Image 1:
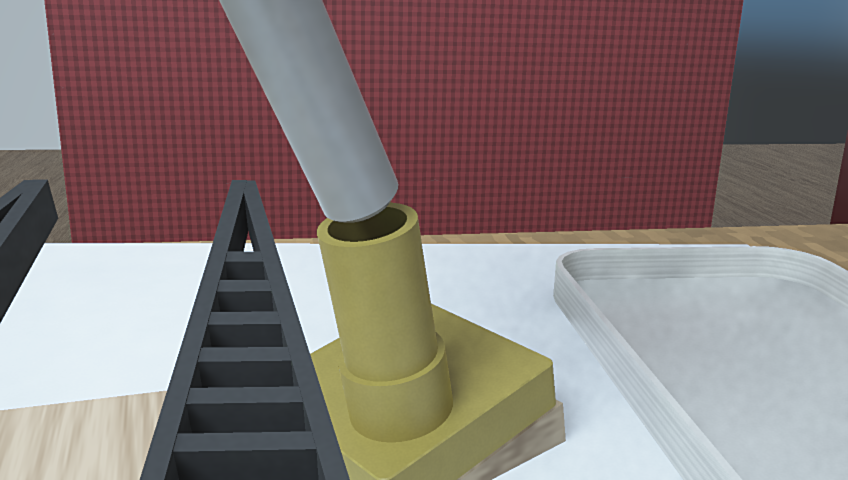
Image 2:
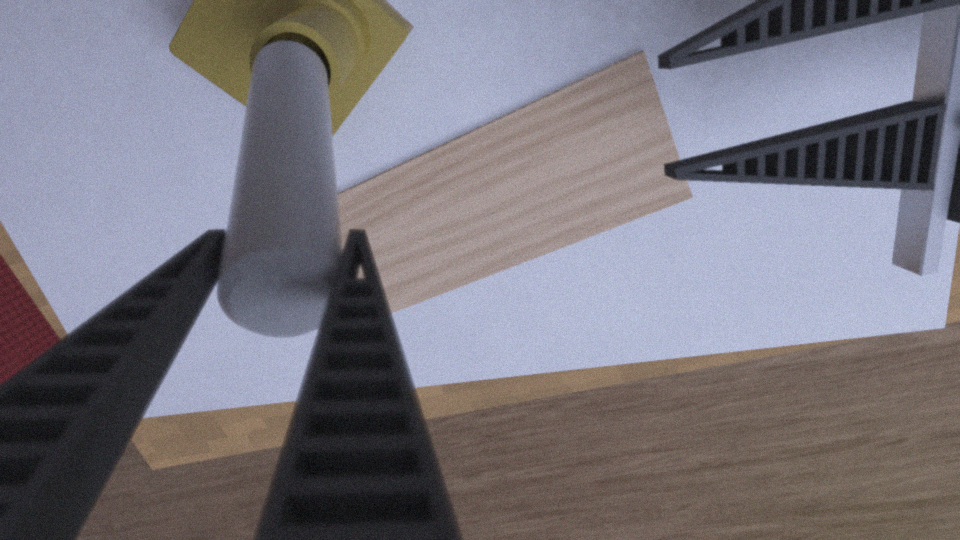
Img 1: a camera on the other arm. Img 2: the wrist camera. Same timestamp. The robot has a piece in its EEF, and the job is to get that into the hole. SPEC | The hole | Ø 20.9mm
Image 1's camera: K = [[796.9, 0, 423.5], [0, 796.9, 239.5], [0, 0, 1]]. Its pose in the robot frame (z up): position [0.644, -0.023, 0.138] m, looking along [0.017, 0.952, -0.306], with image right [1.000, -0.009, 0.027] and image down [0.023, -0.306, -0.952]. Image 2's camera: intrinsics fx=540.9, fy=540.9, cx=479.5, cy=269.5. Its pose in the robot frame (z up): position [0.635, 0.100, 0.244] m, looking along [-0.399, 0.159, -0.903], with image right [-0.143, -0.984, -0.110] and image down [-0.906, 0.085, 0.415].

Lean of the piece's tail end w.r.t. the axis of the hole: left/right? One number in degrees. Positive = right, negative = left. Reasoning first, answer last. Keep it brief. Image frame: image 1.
Leading end at (363, 202)
50 mm back along its center line: (281, 22)
If it were straight, that would be at (326, 3)
The difference has a component of 46.9 px left
At about 4.48 px/mm, that's 46.9 / 4.48 = 10.5 mm
Its tail end leans asin(10.5 / 50) = 12° that way, so its leading end points right
Answer: -12
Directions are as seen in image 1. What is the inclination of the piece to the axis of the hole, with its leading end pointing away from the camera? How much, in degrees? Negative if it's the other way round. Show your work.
If it were straight, the piece would be seen about 68° from end-on
It's seen about 60° from end-on
Its tail end leans 68 - 60 = 8° toward the camera, so its leading end points away from the camera
Answer: 8
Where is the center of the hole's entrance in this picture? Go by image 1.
(367, 223)
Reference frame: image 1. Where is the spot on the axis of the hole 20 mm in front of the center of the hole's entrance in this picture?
(353, 150)
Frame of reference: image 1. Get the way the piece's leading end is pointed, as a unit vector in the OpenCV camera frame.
[0.32, 0.77, 0.56]
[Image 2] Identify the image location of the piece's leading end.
(290, 74)
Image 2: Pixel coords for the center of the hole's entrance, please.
(295, 69)
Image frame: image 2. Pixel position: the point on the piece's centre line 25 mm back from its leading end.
(289, 113)
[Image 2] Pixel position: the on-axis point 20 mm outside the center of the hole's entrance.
(277, 86)
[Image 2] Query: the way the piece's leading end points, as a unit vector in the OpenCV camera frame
[-0.24, -0.66, 0.71]
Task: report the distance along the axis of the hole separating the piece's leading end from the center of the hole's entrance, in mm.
5.9 mm
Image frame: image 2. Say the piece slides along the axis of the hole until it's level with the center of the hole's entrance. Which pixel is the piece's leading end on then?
(295, 69)
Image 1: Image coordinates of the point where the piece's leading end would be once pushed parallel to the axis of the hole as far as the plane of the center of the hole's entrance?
(367, 223)
